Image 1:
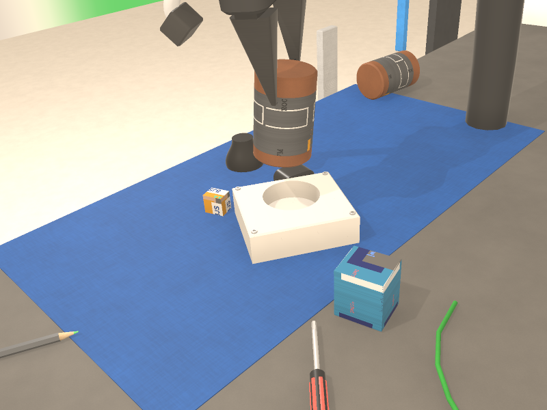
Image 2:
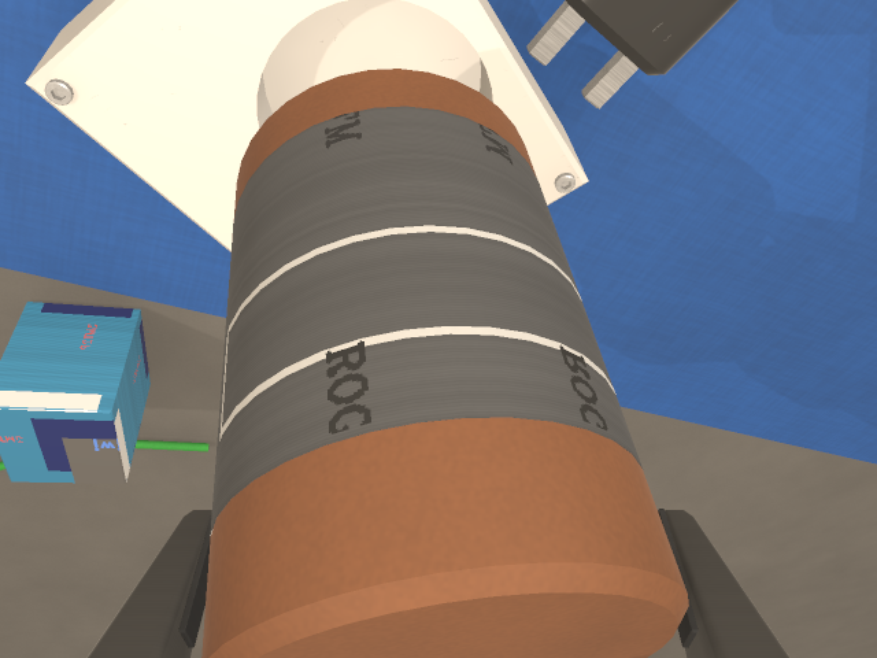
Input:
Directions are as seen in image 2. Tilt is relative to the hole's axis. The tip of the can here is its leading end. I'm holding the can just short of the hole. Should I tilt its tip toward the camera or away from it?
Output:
Away from the camera.

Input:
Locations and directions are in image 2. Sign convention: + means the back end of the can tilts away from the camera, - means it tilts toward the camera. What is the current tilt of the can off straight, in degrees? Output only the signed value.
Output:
+5

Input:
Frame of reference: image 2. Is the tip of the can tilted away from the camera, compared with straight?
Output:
No

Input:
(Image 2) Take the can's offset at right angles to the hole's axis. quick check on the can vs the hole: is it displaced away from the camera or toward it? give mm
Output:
toward the camera, 7 mm

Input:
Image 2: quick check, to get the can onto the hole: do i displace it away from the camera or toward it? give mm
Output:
away from the camera, 7 mm

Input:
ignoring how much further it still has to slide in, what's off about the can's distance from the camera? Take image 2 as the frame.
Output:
it's too close

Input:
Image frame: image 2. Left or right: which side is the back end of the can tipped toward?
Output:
Right

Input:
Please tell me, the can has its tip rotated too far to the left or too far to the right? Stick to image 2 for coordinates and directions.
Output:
Too far to the left.

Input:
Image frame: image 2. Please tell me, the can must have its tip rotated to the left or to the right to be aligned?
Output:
To the right.
